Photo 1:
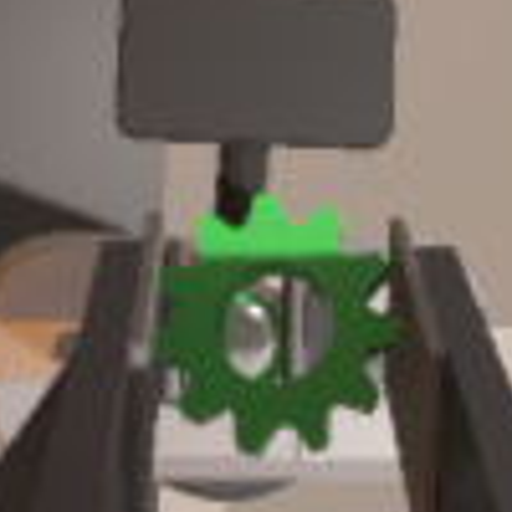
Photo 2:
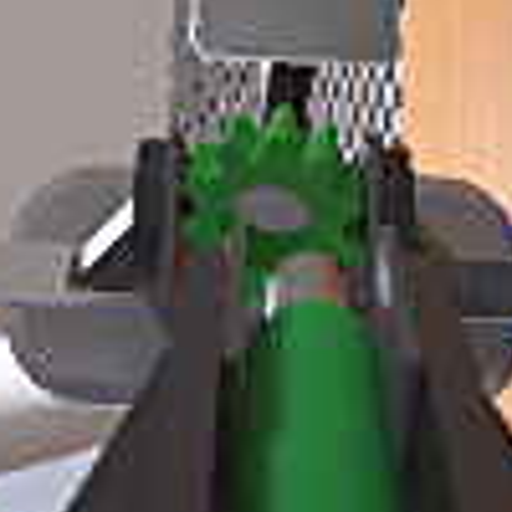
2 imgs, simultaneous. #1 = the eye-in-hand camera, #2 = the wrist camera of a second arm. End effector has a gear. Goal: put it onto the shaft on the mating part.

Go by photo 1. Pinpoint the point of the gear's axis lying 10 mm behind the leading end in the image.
(273,321)
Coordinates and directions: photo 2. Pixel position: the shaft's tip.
(306,285)
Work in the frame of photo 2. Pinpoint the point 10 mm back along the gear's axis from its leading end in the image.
(275,196)
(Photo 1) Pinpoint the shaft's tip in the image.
(235,340)
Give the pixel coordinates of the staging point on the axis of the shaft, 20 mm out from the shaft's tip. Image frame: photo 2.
(302,219)
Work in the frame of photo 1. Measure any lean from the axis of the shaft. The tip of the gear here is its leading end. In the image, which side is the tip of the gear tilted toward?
Right
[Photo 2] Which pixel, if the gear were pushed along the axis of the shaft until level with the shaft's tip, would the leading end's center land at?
(268,283)
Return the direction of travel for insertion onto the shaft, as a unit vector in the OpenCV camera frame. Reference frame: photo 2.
[-0.02, 0.18, -0.98]
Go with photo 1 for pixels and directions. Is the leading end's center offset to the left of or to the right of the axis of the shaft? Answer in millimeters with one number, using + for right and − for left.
4.5
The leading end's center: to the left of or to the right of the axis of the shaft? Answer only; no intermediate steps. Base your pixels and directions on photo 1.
Right
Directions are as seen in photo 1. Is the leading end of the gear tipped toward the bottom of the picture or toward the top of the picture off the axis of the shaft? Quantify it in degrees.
4 degrees down
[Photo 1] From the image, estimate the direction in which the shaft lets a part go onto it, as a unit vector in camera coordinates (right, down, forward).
[-0.01, 0.34, 0.94]
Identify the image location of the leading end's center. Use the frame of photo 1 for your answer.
(279,332)
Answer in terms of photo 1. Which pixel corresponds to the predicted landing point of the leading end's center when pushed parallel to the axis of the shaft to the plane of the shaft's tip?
(273,339)
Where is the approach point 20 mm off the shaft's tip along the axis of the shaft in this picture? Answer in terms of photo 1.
(238,331)
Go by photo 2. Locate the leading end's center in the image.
(268,229)
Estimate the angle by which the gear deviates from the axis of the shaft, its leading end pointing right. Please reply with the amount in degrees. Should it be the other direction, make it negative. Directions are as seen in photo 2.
-6
